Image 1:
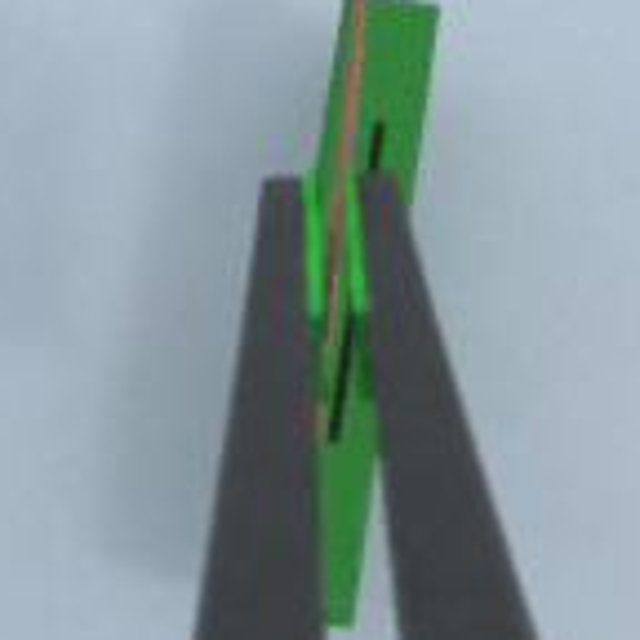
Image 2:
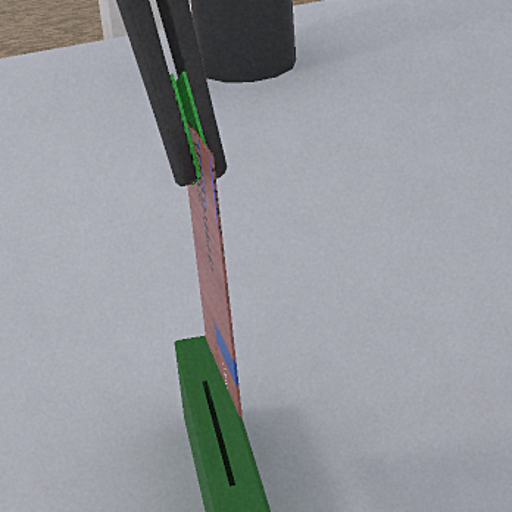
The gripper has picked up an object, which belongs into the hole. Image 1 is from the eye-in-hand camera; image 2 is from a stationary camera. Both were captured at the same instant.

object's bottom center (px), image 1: [338, 250]
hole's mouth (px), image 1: [356, 279]
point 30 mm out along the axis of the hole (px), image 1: [364, 245]
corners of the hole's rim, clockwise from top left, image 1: [374, 123], [385, 124], [339, 441], [327, 439]
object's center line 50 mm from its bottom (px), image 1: [337, 225]
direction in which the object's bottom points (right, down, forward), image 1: [-0.08, 0.22, 0.97]
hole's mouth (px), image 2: [217, 429]
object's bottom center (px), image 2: [222, 375]
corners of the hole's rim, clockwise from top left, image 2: [202, 382], [207, 381], [235, 484], [229, 485]
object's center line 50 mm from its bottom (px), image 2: [206, 237]
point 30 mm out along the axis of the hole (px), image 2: [209, 358]
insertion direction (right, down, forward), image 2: [0.11, 0.90, 0.42]
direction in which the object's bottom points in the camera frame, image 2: [0.12, 0.95, 0.30]
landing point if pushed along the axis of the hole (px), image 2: [228, 427]
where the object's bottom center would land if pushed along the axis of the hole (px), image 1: [334, 275]
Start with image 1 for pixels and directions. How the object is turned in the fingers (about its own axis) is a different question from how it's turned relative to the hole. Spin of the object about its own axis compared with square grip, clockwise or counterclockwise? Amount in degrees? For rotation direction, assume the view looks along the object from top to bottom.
clockwise, 9.7°
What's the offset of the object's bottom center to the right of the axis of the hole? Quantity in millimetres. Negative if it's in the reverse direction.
-3.7
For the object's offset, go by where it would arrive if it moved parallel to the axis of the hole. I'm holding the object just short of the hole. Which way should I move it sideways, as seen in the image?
Right.
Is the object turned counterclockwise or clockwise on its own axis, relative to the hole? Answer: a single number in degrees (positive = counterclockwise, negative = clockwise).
+2.5
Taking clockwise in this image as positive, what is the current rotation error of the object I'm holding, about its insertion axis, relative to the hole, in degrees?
-2.5°
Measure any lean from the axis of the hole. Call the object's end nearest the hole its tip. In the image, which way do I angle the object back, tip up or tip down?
Tip down
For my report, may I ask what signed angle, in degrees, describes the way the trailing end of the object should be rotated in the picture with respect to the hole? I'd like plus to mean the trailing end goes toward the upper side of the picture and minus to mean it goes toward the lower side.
+7.4°
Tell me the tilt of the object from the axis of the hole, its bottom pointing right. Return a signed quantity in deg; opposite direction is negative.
+1.4
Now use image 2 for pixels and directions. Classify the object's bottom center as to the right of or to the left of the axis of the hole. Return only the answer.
right
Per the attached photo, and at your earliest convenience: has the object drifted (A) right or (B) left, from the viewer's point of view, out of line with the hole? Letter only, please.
A
